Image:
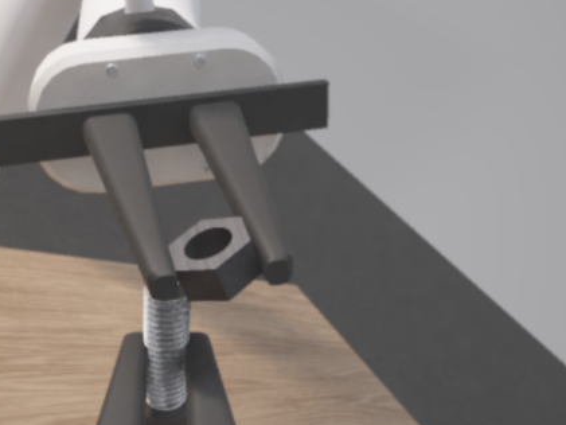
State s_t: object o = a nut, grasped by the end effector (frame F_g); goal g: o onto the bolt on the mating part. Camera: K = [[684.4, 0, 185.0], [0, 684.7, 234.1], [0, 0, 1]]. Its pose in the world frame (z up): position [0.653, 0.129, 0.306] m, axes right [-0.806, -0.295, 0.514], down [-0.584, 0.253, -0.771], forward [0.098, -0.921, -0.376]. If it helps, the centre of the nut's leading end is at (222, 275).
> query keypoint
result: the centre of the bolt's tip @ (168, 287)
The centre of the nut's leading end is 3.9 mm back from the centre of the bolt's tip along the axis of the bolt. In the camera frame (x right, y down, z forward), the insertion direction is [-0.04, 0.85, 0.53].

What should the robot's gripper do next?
Swing the nut's back end 23.1° to the right and 2.6° away from the viewer, pivoting on its leading end. Shift the nut 13 mm to the left and 1 mm toward the viewer. Then guide it straight on.
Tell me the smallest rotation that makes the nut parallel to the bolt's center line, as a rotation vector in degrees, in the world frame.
[10, -21, 1]
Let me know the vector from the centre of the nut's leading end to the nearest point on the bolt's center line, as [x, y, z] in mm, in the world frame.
[10.7, 4.3, -6.4]
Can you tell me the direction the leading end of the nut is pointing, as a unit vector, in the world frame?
[-0.69, -0.38, -0.61]
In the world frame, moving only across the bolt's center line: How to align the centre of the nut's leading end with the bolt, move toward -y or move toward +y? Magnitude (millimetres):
4 mm +y
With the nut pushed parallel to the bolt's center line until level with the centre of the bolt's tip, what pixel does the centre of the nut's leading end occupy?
(221, 287)
